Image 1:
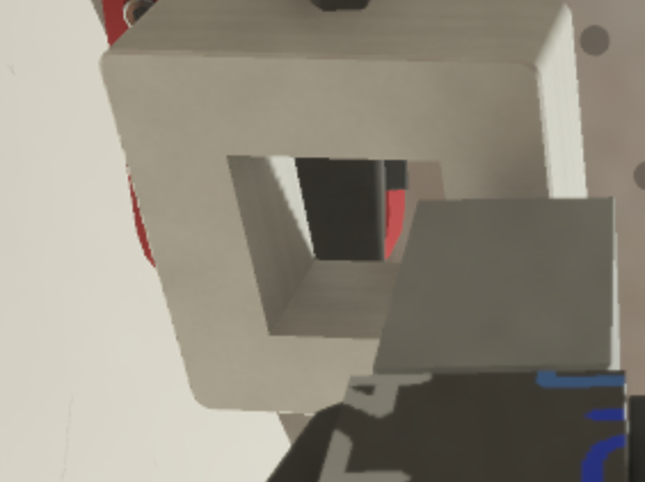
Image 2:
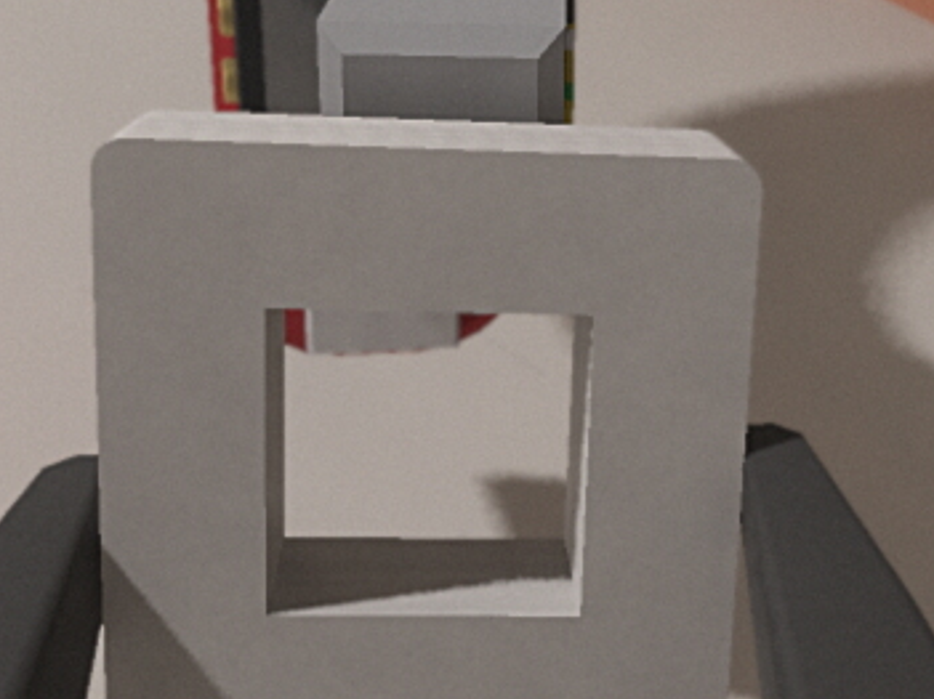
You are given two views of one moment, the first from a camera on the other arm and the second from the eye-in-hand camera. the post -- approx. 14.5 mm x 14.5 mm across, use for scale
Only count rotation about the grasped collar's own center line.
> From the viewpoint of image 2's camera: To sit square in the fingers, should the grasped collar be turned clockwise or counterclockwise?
Counterclockwise
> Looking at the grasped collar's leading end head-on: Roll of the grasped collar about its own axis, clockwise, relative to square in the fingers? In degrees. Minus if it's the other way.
-5
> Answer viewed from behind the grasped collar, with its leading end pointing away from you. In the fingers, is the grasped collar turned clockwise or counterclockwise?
Clockwise
